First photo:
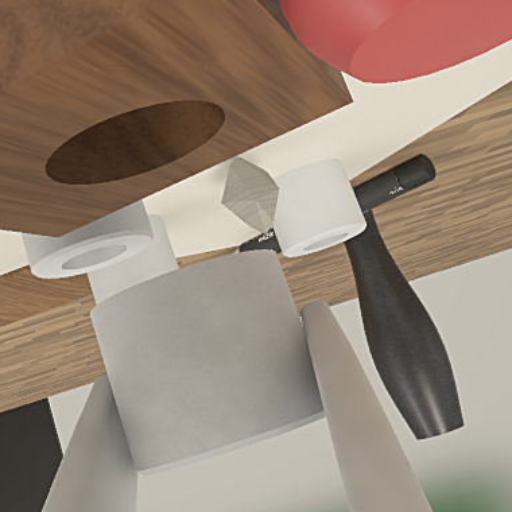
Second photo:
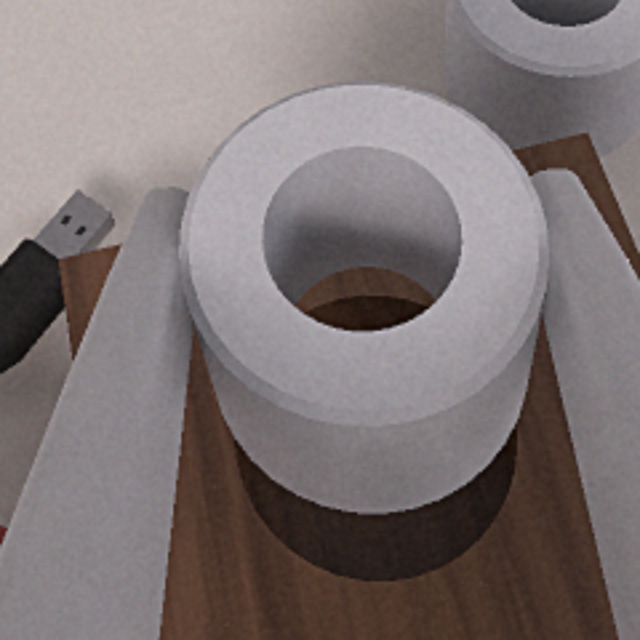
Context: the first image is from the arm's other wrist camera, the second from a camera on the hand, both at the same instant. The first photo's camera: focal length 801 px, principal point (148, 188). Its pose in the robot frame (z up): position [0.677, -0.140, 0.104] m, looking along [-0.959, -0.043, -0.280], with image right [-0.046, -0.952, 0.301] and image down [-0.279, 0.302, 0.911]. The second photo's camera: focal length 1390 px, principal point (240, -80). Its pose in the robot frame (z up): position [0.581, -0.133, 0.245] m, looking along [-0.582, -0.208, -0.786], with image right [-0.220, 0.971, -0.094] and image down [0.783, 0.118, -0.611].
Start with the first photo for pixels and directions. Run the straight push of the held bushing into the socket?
Yes. It's lined up and straight, so guide it straight in.
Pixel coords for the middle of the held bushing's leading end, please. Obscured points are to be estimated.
(183, 285)
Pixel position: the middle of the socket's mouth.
(136, 145)
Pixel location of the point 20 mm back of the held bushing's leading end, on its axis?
(216, 384)
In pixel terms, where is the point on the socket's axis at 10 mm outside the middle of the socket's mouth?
(150, 189)
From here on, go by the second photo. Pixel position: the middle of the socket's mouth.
(374, 429)
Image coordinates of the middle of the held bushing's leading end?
(367, 347)
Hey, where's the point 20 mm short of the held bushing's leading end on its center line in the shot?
(363, 279)
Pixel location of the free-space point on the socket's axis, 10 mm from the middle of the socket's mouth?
(373, 405)
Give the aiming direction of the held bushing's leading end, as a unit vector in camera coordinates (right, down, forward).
[0.09, 0.61, 0.79]
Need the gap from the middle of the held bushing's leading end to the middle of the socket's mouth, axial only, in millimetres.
30.7
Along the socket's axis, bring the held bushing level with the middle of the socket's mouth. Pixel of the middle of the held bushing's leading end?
(372, 429)
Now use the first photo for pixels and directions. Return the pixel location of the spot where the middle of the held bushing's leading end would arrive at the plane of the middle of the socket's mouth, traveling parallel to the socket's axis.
(137, 145)
